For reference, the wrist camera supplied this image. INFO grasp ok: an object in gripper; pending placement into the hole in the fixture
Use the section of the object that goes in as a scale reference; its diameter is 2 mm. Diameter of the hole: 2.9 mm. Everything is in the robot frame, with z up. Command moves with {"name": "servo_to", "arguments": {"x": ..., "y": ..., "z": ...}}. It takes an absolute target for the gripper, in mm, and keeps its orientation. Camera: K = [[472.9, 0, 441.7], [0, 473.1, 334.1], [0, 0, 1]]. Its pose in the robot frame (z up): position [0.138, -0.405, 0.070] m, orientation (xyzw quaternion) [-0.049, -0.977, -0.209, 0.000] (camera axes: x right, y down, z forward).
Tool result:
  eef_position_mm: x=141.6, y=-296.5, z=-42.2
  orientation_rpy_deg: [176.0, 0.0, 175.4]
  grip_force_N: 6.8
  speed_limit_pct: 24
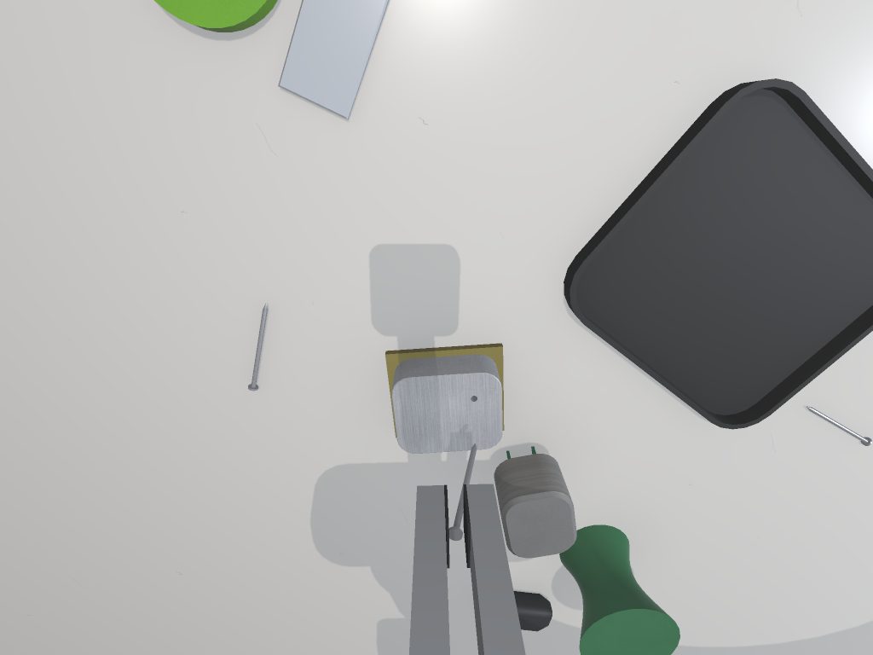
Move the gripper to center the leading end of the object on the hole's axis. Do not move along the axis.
{"name": "servo_to", "arguments": {"x": 139.5, "y": -297.3, "z": -42.2}}
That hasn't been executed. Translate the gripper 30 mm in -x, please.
{"name": "servo_to", "arguments": {"x": 111.6, "y": -296.5, "z": -42.2}}
